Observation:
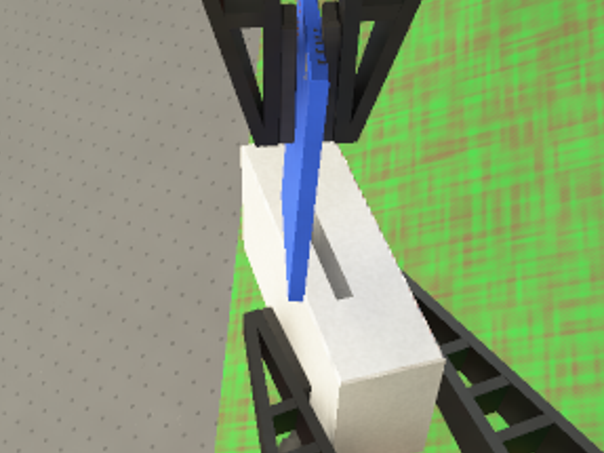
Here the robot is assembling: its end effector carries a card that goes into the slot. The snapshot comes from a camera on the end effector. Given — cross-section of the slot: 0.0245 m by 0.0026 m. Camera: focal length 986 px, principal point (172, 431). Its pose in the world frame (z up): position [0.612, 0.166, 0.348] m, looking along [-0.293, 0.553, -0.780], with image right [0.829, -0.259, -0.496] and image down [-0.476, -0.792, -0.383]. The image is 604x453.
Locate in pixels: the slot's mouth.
(319, 241)
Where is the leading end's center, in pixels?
(291, 246)
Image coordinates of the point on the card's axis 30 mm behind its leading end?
(311, 44)
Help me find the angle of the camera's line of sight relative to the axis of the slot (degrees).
44.5°
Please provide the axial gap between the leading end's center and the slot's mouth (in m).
0.0096 m
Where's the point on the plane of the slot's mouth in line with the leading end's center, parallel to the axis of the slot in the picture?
(290, 291)
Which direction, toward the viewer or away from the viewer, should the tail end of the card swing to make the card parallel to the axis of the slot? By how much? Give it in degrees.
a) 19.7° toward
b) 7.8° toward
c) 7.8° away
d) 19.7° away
b
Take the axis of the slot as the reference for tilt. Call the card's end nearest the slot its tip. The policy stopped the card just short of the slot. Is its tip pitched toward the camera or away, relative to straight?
Its tip is pitched toward the camera.
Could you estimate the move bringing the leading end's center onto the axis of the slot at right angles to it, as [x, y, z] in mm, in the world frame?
[6.8, 8.4, -3.4]
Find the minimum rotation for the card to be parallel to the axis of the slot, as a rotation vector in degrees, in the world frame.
[6, -6, -3]
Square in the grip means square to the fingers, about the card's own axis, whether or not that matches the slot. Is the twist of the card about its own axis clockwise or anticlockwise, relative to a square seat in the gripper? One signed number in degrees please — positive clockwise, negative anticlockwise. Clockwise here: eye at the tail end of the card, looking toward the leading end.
-0.2
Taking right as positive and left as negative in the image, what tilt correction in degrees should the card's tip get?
3.1°
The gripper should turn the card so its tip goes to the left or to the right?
So the tip goes to the right.
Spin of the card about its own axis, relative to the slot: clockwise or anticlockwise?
clockwise
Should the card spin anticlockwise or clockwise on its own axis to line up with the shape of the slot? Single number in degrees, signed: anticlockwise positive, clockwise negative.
14.7
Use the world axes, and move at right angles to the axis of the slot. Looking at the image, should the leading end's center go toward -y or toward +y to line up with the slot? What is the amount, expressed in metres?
+y, 0.0084 m
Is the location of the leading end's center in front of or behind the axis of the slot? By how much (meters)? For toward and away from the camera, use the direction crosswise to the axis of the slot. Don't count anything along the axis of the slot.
in front, 0.0106 m
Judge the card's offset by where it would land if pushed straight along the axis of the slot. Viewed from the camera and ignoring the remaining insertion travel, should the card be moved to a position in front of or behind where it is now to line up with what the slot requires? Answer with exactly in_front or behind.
behind
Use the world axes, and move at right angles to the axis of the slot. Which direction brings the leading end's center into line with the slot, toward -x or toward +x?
+x
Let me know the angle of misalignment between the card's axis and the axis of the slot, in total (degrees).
8.4°
